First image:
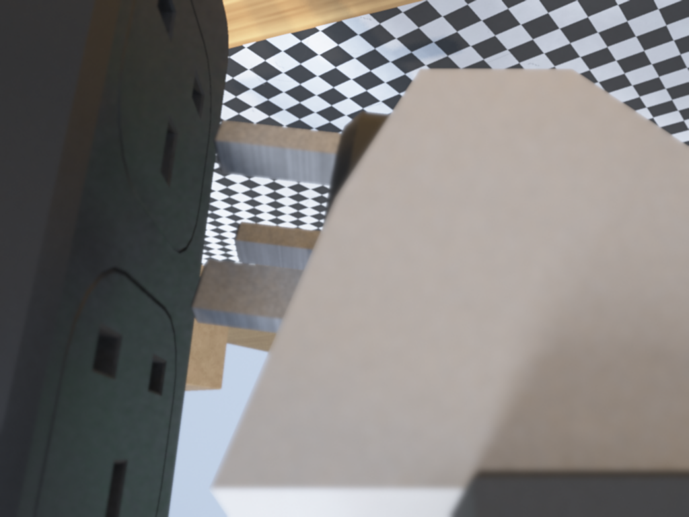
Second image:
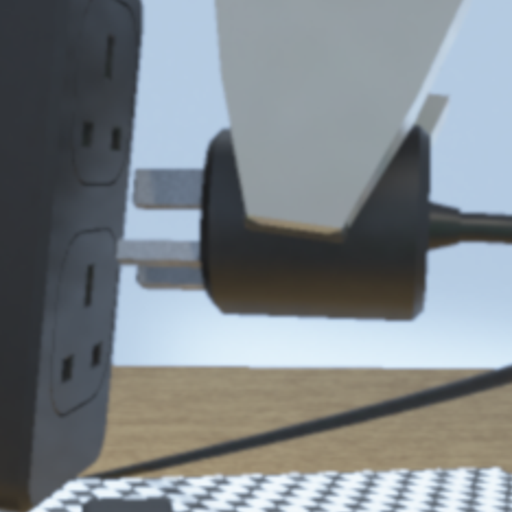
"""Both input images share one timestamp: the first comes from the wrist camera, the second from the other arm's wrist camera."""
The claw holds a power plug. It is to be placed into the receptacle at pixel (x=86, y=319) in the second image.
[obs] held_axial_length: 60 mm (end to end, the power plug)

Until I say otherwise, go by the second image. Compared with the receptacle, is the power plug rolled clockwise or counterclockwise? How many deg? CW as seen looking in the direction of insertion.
17.8° clockwise
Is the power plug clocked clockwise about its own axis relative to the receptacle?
yes
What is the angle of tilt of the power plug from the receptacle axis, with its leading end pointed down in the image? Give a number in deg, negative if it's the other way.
4.9
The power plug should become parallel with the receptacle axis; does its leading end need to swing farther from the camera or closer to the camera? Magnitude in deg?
2.1° farther
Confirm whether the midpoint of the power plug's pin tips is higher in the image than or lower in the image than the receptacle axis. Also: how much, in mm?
22.1 mm higher
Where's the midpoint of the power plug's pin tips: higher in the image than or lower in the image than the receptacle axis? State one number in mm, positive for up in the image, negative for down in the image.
22.1
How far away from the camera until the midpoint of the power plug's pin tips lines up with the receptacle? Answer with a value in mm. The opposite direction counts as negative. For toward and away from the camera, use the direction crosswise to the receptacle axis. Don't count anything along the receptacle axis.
2.7
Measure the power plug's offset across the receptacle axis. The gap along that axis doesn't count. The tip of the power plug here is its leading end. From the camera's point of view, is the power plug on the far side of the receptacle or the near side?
The near side
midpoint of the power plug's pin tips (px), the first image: (213, 247)
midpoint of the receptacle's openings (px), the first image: (176, 108)
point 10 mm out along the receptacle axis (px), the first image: (240, 112)
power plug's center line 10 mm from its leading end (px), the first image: (281, 255)
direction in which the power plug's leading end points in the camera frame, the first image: [-0.99, -0.12, 0.05]
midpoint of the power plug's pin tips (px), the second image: (132, 222)
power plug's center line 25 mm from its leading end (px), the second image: (250, 223)
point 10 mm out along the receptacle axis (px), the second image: (130, 325)
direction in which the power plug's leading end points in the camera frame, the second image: [-0.95, -0.03, 0.32]
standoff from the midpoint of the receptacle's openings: 8.4 mm
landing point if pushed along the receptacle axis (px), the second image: (94, 218)
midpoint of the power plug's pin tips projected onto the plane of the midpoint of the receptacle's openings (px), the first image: (156, 244)
